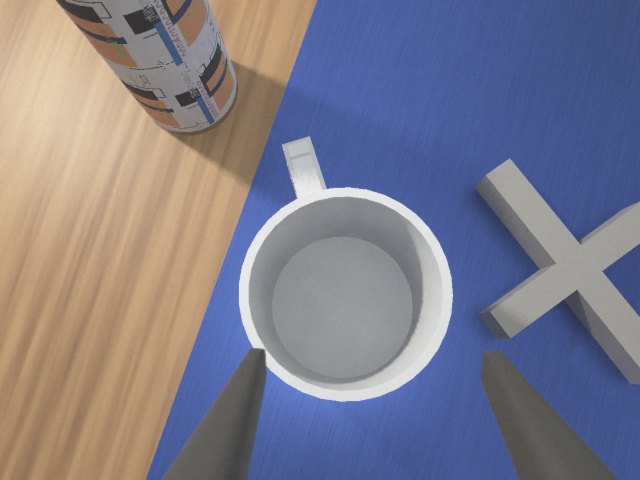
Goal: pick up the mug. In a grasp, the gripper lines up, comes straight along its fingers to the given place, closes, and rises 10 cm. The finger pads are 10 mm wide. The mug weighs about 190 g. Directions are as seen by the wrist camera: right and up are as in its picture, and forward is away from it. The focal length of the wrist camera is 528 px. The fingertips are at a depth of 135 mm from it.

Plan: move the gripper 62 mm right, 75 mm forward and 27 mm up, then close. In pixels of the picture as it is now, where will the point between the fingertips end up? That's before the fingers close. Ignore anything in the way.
(510, 252)

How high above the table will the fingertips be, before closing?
60 mm

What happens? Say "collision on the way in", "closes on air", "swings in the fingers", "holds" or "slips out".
collision on the way in
